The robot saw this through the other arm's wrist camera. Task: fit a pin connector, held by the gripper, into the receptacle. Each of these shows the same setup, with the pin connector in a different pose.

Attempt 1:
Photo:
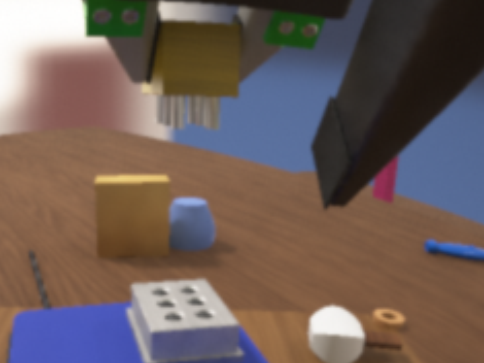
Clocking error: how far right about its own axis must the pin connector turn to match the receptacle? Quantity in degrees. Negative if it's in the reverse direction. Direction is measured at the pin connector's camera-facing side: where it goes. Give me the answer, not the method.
0
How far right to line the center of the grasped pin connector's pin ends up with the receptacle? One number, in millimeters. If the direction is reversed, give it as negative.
0.0
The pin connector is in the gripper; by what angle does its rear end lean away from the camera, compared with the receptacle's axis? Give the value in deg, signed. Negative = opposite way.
0
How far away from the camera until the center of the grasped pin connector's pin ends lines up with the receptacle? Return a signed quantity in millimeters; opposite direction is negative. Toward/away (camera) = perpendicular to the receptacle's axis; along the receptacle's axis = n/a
0.0
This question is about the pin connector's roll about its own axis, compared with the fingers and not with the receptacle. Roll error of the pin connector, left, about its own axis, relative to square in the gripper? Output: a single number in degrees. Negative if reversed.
0
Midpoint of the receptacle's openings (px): [181, 302]

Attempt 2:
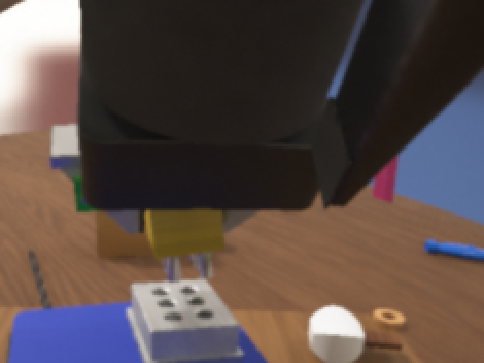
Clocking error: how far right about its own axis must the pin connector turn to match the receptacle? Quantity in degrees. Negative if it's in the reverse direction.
6
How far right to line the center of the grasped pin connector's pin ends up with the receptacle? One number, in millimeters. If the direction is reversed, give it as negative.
-1.4
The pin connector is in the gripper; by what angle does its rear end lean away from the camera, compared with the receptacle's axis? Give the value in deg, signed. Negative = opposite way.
2
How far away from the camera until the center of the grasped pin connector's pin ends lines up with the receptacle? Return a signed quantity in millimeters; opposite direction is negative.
-4.7
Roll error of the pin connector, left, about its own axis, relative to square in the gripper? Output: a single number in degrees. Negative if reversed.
0
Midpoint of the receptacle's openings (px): [181, 302]

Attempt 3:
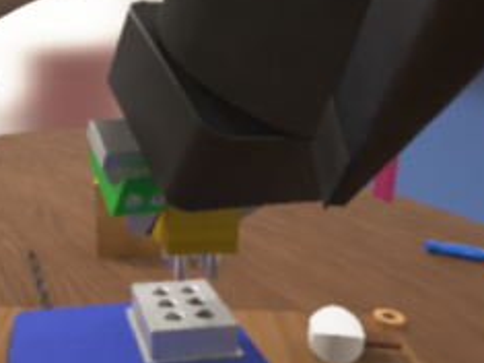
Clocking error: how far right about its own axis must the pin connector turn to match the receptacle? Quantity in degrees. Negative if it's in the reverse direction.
0
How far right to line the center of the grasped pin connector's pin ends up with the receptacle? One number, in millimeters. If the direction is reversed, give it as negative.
-2.5
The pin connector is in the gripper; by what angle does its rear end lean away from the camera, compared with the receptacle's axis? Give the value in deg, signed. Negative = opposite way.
0
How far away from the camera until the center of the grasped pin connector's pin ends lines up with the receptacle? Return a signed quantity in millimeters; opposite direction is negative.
0.2
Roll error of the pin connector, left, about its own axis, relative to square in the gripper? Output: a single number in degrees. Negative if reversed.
16
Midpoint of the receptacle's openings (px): [181, 302]

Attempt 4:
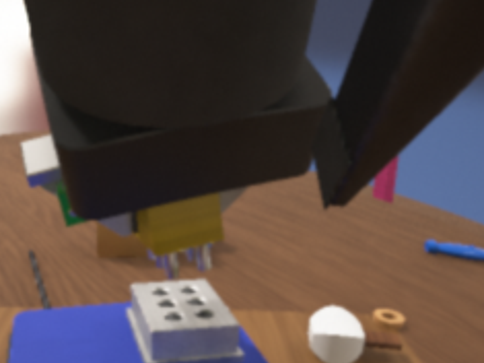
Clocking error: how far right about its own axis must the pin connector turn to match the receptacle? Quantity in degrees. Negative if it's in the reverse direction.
-5
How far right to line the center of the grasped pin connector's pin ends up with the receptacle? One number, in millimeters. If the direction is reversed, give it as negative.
1.6
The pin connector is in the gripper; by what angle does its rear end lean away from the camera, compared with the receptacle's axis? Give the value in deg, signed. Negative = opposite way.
-3
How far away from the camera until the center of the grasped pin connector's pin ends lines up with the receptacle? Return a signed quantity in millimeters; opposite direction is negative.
2.9
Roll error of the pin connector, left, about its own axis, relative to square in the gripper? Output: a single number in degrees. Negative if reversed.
-5
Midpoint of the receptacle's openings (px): [181, 302]

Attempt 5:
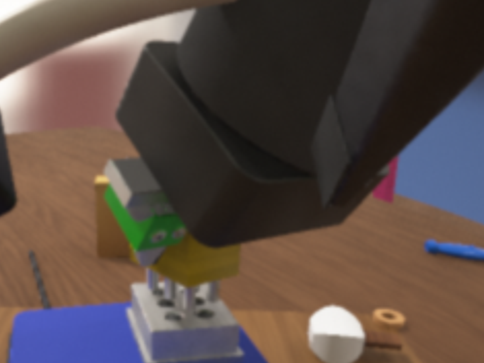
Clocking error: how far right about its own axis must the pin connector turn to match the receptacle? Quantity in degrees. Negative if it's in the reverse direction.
-24
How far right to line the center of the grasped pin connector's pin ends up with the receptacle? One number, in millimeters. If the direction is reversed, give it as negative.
-0.1
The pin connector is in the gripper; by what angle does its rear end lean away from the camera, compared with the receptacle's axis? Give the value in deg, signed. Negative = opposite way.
0
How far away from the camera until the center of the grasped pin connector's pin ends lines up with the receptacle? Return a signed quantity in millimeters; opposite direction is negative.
-3.1
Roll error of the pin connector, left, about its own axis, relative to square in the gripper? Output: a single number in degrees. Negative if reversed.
0
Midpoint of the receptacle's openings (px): [181, 302]

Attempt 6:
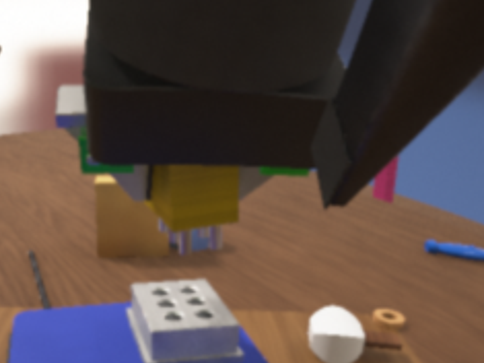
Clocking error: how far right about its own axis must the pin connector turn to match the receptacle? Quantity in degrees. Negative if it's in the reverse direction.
-6
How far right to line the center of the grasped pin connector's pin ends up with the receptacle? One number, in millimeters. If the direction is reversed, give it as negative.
-2.3
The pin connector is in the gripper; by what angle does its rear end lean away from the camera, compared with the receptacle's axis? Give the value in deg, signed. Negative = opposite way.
-7
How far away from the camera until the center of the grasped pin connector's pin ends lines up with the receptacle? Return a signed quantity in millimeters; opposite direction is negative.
-6.0
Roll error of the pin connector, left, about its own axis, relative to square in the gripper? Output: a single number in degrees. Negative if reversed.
-13
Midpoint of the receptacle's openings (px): [181, 302]

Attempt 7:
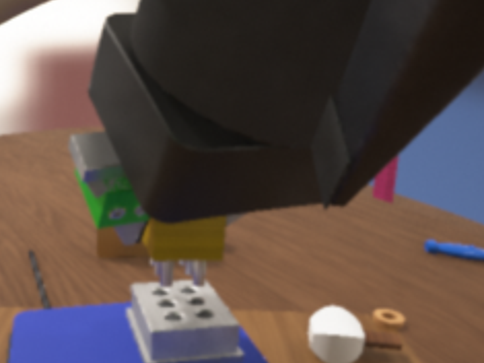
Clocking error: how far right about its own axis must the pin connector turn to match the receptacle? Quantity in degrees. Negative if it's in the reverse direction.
2
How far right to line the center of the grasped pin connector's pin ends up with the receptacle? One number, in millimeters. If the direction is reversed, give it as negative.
2.4
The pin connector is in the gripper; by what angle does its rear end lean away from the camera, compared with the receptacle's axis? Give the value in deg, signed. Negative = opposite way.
1
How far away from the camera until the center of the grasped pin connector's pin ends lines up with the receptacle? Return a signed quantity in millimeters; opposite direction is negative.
0.6
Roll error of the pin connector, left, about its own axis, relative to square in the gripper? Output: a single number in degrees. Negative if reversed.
17
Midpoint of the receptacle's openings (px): [181, 302]

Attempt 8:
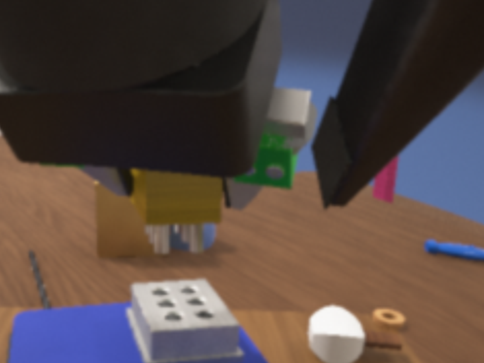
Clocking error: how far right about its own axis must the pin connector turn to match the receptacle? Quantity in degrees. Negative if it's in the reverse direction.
1
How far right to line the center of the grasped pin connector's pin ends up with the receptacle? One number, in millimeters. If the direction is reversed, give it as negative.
4.2
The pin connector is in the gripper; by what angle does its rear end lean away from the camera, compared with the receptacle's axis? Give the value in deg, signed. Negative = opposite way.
0
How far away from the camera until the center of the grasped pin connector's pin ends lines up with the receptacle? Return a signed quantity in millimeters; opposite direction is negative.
6.4
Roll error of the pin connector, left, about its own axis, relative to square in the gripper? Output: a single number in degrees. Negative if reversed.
-30
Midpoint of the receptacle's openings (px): [181, 302]
